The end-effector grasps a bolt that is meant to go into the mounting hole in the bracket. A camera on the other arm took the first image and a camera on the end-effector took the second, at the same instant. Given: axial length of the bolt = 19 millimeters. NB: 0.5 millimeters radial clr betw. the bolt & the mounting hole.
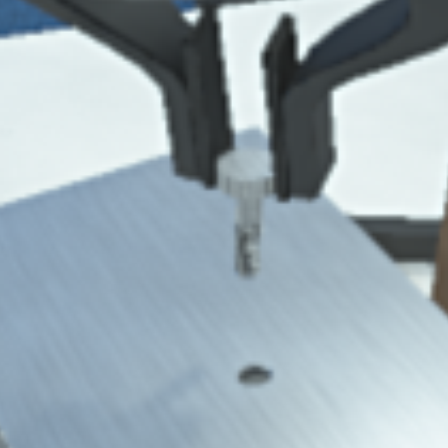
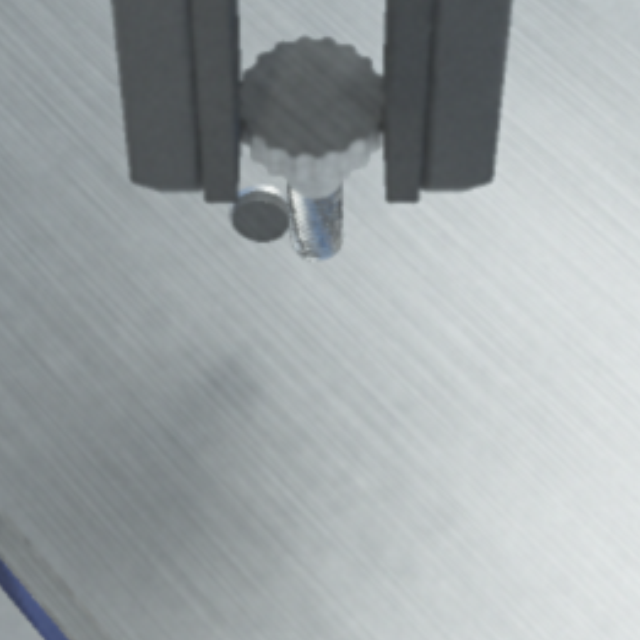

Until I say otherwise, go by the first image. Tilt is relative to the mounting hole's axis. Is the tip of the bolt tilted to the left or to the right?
The tip is tilted to the left.
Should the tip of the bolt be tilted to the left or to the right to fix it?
The tip should be tilted to the right.
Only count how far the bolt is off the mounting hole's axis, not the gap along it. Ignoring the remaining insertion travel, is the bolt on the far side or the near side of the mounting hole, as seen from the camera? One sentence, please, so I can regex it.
It is on the far side.
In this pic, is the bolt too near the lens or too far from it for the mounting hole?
Too far
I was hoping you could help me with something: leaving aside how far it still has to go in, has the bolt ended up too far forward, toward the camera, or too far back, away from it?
back
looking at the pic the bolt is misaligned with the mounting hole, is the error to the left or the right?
to the right
